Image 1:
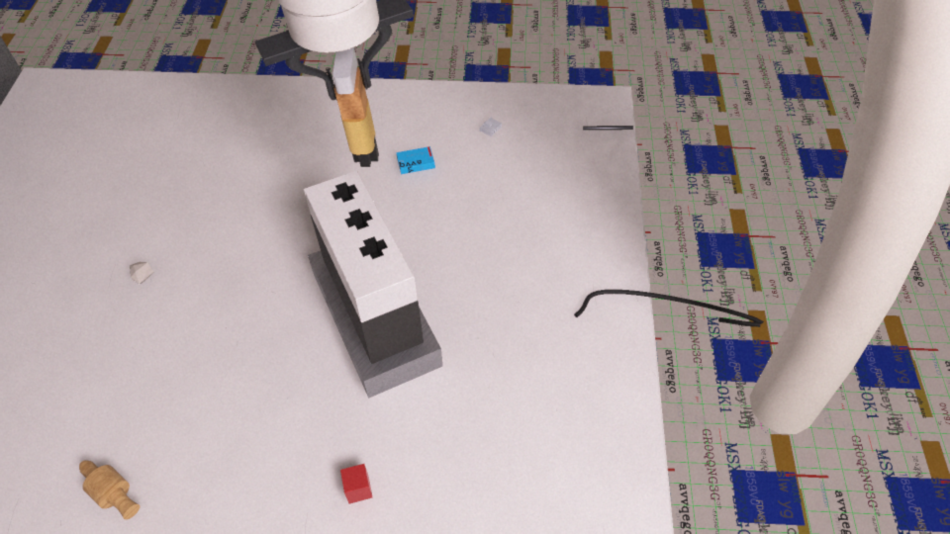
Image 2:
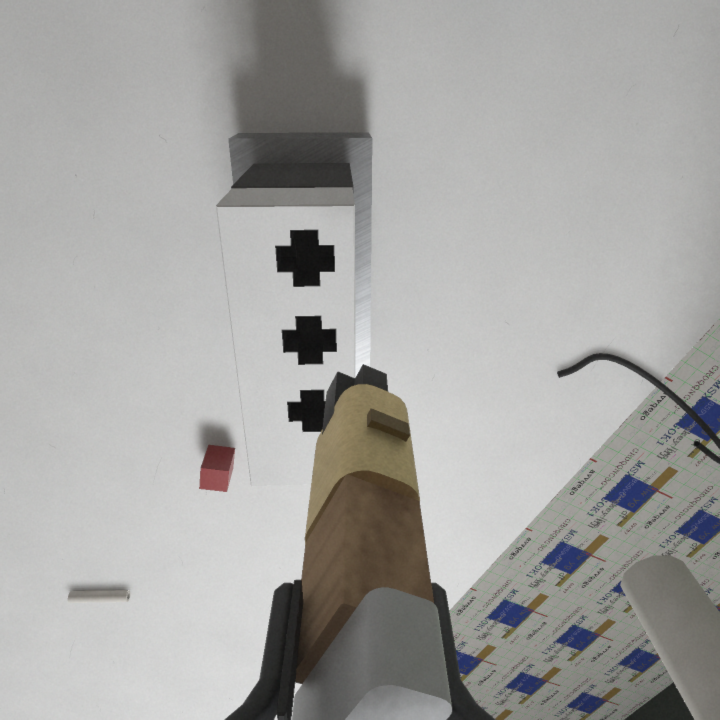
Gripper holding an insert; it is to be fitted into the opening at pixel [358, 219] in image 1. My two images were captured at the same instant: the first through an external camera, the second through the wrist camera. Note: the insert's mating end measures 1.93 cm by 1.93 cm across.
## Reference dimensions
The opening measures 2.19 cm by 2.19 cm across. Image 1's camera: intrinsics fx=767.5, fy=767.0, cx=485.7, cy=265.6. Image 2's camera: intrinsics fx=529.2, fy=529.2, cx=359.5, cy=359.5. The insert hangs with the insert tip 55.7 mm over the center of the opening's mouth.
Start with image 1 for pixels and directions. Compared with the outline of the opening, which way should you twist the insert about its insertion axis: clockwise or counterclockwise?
Twist it counterclockwise.
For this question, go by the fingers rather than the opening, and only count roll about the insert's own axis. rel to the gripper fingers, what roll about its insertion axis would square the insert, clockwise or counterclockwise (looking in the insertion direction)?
counterclockwise
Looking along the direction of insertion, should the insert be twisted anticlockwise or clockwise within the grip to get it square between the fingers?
anticlockwise
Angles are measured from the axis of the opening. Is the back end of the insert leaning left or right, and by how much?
Left, 2°
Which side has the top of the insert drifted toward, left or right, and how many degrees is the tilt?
Left, 2°
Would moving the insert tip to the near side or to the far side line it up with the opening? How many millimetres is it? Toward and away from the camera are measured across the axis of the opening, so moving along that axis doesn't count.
Near side, 13.0 mm
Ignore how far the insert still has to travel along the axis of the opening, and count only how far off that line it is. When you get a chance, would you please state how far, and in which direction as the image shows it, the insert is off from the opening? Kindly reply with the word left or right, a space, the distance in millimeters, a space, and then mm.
right 15.9 mm
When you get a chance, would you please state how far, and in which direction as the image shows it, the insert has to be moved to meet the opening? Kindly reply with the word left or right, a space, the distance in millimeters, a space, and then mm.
left 15.9 mm
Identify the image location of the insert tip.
(366, 158)
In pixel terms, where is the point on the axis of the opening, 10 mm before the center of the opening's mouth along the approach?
(357, 211)
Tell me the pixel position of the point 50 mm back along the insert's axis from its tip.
(355, 112)
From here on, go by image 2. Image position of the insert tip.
(360, 392)
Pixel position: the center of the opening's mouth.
(309, 340)
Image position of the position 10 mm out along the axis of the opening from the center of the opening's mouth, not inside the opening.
(308, 352)
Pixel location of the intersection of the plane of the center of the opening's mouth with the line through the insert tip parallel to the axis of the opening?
(354, 319)
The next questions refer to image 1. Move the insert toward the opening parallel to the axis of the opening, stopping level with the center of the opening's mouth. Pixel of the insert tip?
(375, 204)
